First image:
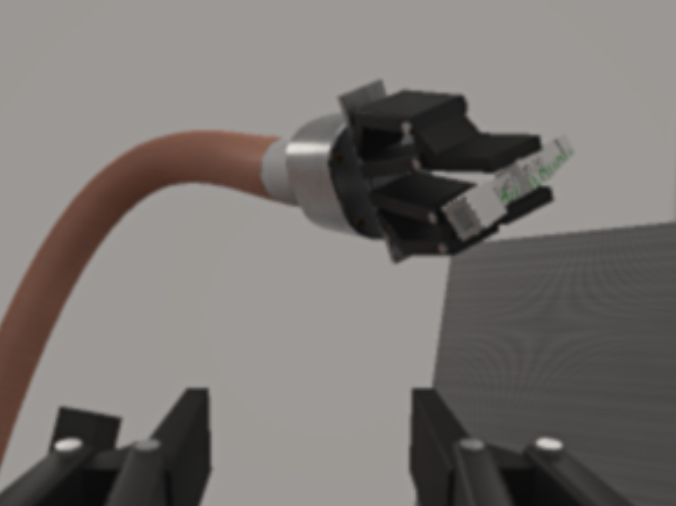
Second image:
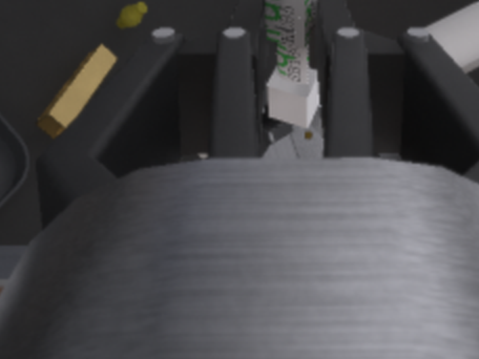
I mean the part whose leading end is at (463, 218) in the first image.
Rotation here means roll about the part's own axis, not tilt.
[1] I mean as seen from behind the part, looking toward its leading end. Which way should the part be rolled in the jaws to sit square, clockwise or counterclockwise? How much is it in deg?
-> Counterclockwise, 22 degrees

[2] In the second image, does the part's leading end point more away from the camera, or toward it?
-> Away

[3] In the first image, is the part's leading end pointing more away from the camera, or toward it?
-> Toward
